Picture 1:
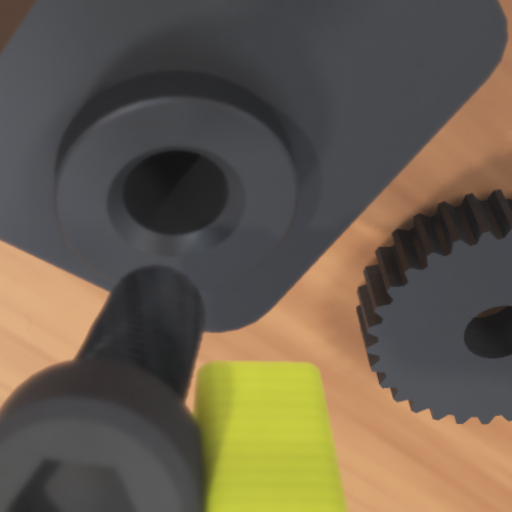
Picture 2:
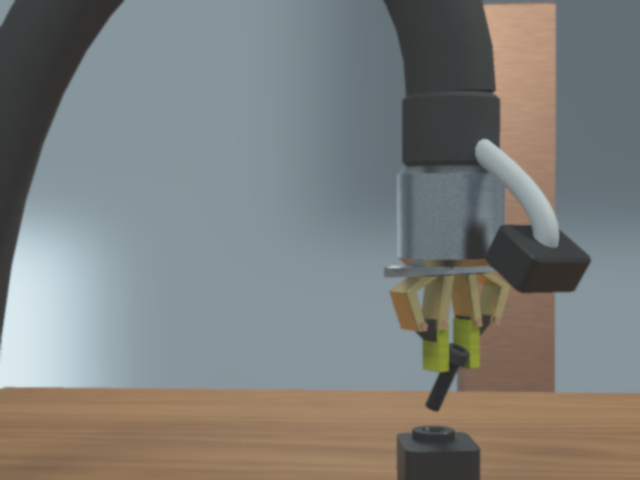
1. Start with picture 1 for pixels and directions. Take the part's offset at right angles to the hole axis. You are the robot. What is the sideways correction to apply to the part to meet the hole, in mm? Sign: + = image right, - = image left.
+2.6 mm
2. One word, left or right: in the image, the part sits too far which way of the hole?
left
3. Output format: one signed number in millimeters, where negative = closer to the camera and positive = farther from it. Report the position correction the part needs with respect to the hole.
-3.8
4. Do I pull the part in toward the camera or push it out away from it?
Pull it in toward the camera, 3.8 mm.
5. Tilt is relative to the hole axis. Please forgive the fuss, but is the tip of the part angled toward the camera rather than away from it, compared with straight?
No
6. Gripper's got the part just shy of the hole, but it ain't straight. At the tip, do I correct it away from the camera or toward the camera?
Toward
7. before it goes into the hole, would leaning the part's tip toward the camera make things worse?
no
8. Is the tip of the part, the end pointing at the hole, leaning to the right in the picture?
Yes
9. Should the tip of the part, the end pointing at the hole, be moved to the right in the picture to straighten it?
No
